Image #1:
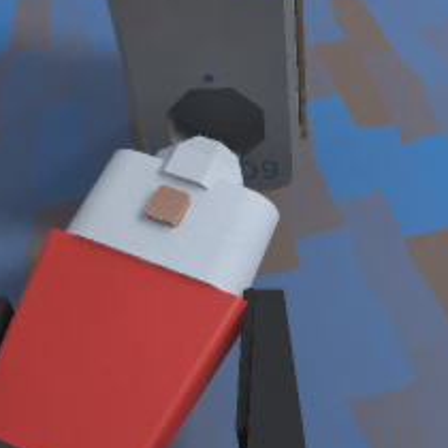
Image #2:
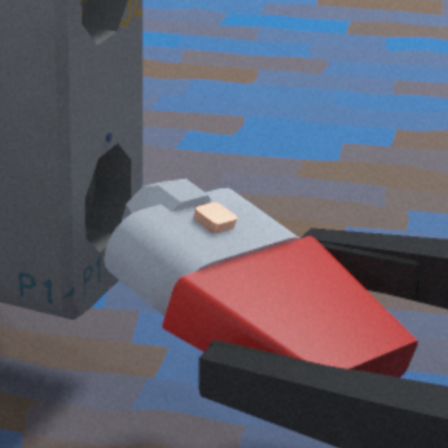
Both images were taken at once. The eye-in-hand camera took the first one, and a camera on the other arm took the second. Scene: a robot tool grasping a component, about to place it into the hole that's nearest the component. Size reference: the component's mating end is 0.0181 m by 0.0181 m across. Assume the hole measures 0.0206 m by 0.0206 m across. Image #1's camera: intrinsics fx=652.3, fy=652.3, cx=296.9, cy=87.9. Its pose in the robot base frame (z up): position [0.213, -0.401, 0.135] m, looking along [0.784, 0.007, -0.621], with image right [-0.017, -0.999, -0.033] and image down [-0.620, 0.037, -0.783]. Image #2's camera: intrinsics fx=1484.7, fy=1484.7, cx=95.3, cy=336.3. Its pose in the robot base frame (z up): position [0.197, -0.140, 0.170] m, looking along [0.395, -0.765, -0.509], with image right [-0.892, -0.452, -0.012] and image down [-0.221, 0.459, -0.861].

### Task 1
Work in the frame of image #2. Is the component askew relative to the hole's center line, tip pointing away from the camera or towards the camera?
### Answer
Away

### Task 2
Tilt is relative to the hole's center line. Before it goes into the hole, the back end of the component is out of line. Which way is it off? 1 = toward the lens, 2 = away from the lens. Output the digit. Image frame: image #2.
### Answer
1

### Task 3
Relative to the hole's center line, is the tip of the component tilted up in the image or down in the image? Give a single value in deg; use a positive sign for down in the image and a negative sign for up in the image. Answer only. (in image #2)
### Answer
-21

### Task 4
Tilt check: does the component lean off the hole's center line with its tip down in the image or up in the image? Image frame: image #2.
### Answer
Up
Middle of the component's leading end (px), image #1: (212, 154)
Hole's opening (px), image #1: (216, 125)
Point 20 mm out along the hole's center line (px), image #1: (207, 195)
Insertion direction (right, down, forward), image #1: [-0.02, -0.62, 0.78]
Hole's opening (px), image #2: (108, 197)
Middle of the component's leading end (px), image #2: (144, 208)
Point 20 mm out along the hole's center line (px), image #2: (200, 216)
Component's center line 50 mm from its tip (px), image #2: (327, 347)
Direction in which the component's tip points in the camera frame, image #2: [-0.65, -0.55, 0.53]
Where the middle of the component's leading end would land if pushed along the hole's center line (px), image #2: (108, 201)
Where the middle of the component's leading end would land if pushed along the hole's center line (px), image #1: (215, 128)

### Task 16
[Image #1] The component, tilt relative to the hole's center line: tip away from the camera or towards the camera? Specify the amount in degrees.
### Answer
Towards, 17 deg
